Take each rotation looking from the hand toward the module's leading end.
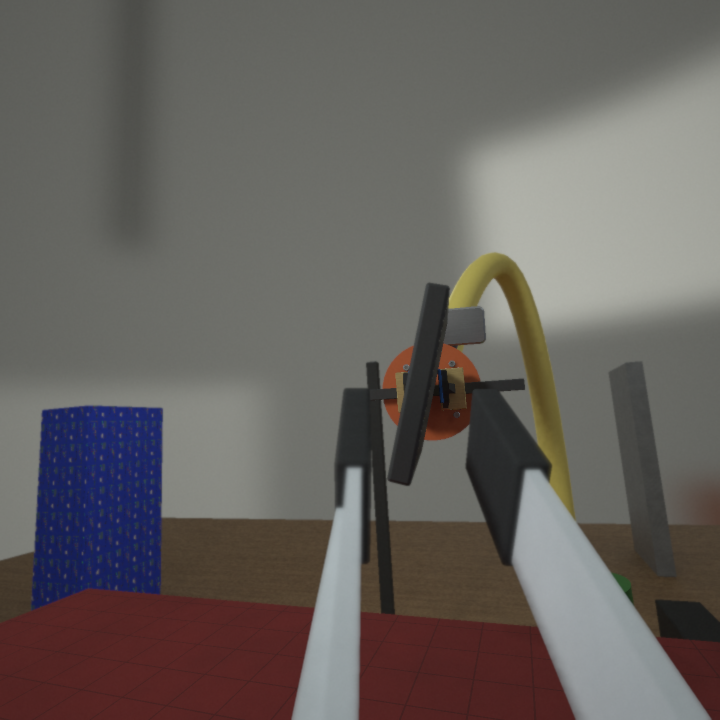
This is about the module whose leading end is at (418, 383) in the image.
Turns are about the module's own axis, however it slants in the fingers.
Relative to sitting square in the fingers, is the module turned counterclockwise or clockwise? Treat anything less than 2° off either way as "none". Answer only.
Counterclockwise
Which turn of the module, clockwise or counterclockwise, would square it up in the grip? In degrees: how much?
16.0° clockwise
